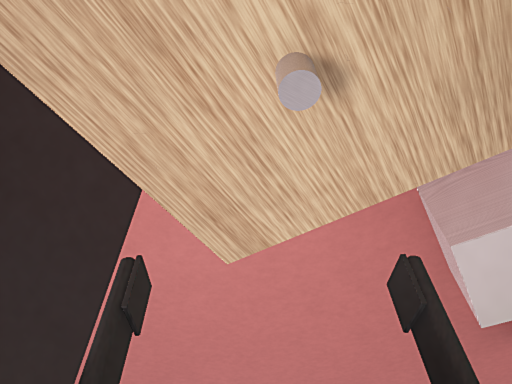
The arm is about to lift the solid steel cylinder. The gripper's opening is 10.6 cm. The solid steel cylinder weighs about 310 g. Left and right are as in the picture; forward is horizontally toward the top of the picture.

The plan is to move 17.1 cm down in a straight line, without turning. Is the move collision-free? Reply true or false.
true
